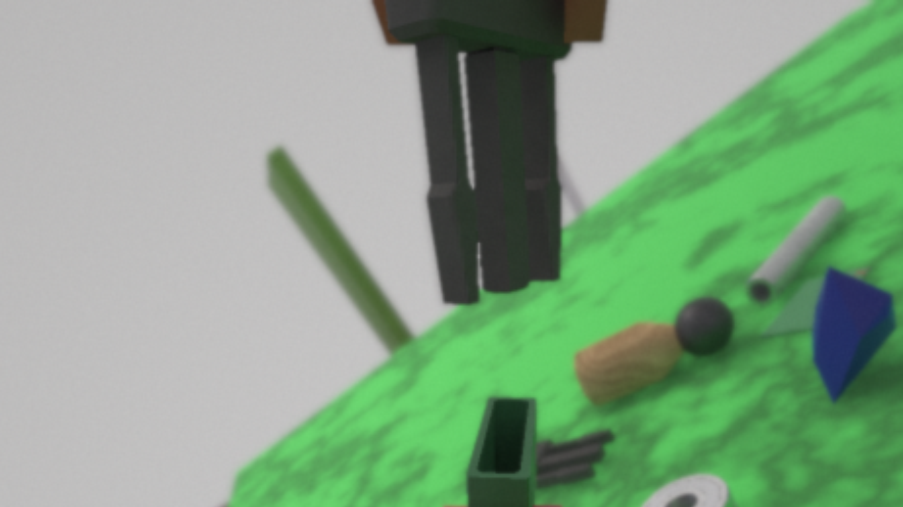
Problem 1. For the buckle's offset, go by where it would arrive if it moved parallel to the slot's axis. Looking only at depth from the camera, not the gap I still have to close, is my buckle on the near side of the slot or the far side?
It's on the far side.
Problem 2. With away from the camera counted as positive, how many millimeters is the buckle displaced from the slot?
5.1 mm
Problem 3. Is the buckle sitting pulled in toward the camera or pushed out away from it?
Pushed out away from the camera, 5.1 mm.
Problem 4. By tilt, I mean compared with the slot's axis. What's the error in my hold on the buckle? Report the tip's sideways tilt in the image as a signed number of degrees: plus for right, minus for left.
3.6°
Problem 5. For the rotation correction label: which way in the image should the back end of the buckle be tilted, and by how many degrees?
Right, 3.6°
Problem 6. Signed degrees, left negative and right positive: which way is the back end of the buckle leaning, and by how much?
-3.6°
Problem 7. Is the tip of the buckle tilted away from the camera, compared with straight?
No
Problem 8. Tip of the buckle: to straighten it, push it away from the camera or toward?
Away
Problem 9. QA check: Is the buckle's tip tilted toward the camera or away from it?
The tip is tilted 4.3° toward the camera.
